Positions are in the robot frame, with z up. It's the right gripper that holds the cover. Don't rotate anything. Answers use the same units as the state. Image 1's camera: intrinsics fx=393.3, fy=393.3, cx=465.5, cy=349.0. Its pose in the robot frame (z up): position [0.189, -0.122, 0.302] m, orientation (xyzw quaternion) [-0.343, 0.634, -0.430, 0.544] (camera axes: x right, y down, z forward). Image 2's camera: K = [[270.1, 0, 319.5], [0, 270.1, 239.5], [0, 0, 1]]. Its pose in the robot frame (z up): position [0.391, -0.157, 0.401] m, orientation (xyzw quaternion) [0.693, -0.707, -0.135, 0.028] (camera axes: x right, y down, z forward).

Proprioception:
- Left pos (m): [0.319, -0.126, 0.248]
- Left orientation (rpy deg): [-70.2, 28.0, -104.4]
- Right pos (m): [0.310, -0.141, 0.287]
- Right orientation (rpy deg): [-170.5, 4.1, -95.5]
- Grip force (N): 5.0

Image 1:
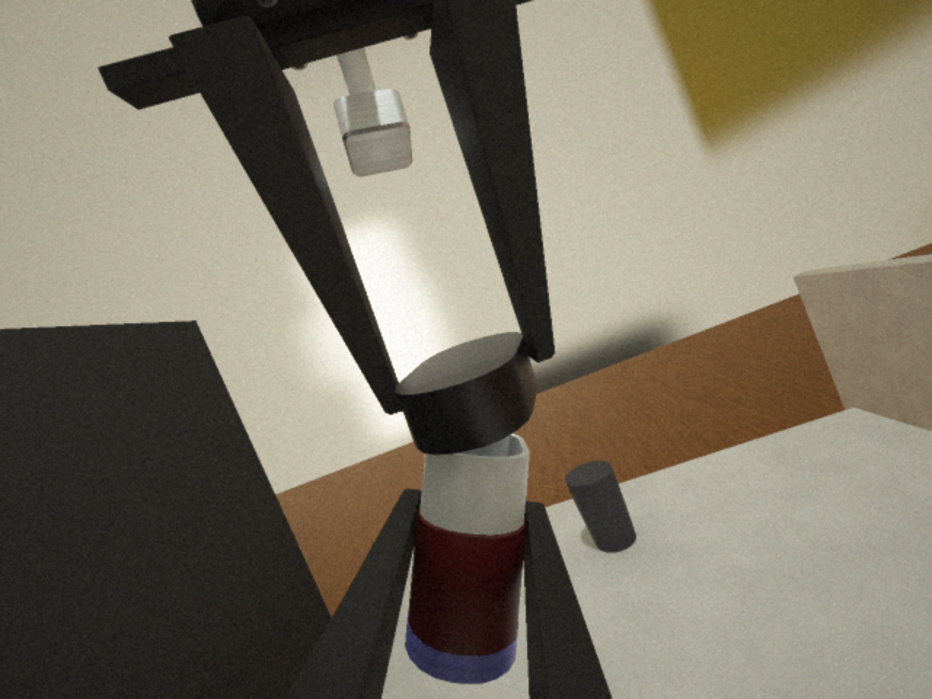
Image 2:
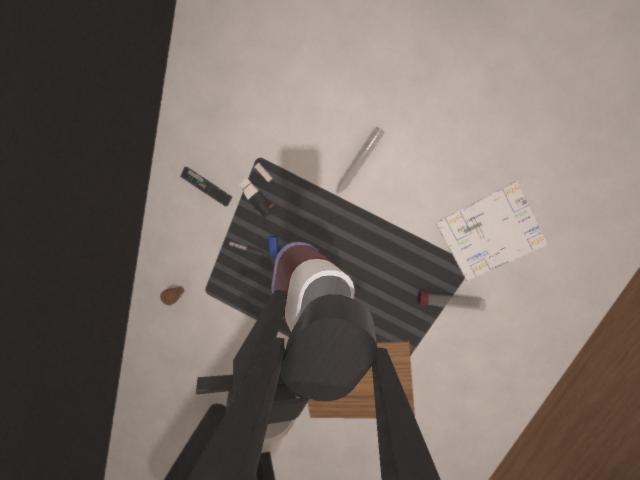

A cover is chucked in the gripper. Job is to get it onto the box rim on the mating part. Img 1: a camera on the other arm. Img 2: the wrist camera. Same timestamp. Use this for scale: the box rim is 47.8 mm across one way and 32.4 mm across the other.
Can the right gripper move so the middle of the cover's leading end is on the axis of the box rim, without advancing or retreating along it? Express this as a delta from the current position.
[0.007, -0.002, -0.001]

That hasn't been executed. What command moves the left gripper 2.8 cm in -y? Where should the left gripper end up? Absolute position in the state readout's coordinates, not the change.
[0.319, -0.154, 0.248]
